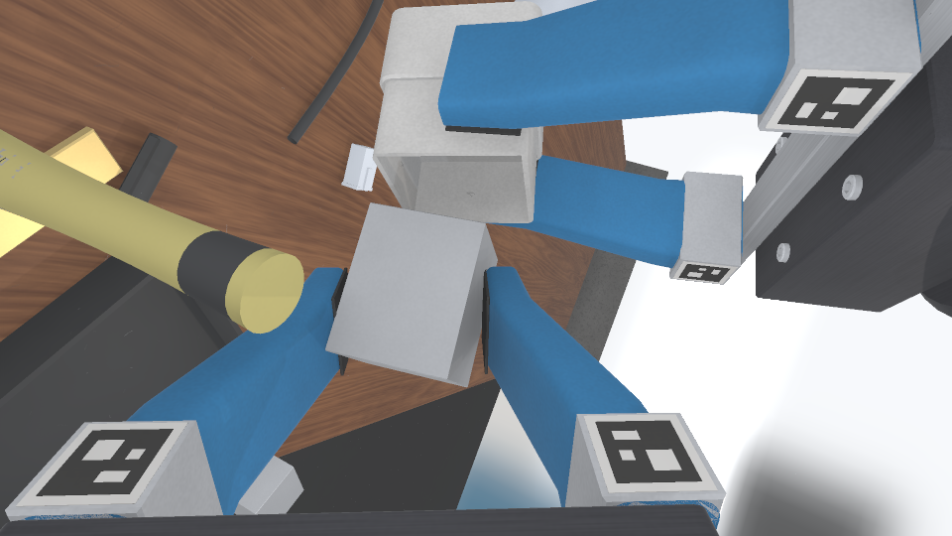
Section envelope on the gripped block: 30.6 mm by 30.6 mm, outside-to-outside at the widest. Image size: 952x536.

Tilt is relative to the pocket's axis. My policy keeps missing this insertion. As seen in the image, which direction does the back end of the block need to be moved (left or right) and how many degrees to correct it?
Right, 8 degrees

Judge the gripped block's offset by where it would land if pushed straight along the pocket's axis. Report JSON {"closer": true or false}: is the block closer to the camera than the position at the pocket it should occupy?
{"closer": false}

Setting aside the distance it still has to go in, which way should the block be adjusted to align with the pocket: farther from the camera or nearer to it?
Nearer

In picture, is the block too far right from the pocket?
No

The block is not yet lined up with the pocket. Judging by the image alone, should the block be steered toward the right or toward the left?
Toward the right

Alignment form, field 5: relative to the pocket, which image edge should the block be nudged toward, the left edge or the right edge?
Right edge

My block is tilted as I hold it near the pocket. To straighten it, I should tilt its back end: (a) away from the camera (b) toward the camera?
b

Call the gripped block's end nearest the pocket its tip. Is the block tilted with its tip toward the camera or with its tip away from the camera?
It's tilted 7° with its tip toward the camera.
